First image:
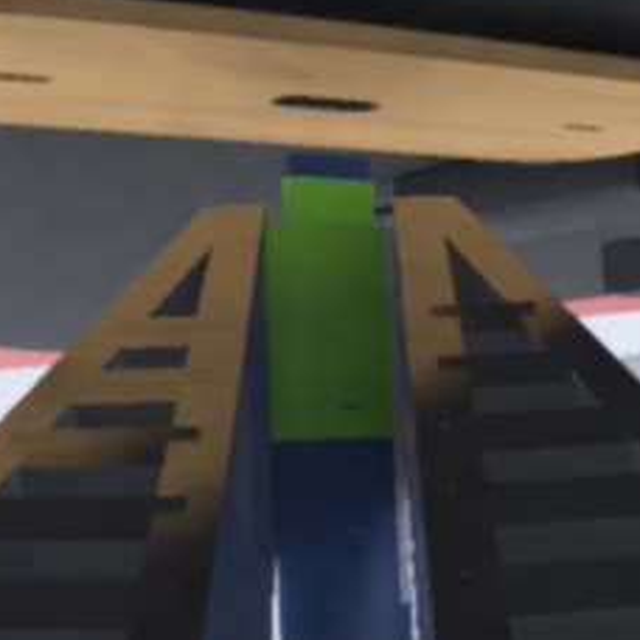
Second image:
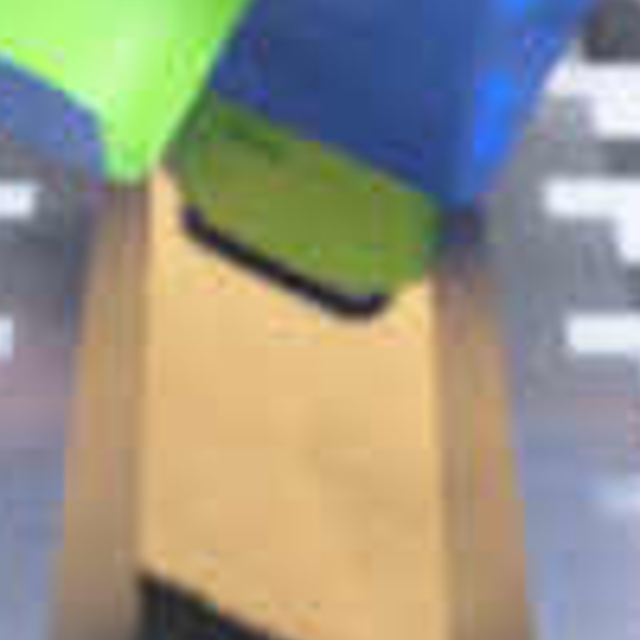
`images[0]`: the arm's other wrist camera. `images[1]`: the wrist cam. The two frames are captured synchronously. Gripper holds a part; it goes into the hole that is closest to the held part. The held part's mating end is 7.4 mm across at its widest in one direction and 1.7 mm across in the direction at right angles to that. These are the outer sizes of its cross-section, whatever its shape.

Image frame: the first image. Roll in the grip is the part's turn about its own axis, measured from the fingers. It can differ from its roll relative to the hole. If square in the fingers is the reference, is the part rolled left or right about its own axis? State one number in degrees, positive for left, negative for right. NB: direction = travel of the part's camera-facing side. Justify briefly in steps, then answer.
Across its leading end, its midline runs from [283, 153] to [369, 159]
Square in the fingers, that would run from [279, 159] to [374, 154]
So it's rolled about 28° right
Final answer: -28
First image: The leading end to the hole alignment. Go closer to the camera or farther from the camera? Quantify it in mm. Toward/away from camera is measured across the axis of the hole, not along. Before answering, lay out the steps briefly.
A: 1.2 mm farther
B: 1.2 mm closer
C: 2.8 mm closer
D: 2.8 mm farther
The first image: leading end at [327, 156], hole at [326, 104]
The second image: leading end at [290, 244], hole at [288, 246]
Let g be the gap along the axis, d the offset away from the first image's camera, and s the offset to the right in the first image
s ≈ -0.1 mm
In the first image it looks 4.0 mm out along the axis: 0.97 g + 0.26 d = 4.0
In the second image it looks 0.0 mm out along the axis: 0.26 g + 0.97 d + 0.03 s = 0.0
Solving: g = 4.4 mm, d = -1.2 mm
Final answer: A
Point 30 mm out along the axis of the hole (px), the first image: [343, 495]
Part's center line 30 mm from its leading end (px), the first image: [344, 556]
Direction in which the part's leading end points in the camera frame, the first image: [-0.05, -0.98, 0.21]
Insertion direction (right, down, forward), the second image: [-0.02, 0.40, 0.92]
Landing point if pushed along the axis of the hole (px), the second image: [290, 274]
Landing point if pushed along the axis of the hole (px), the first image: [324, 100]
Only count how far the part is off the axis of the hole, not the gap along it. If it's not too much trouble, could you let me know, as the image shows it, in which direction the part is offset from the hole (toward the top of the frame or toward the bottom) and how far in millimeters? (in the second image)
Toward the bottom of the frame, 1.1 mm
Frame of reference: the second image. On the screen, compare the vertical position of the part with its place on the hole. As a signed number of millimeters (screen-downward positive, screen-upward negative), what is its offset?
+1.1 mm
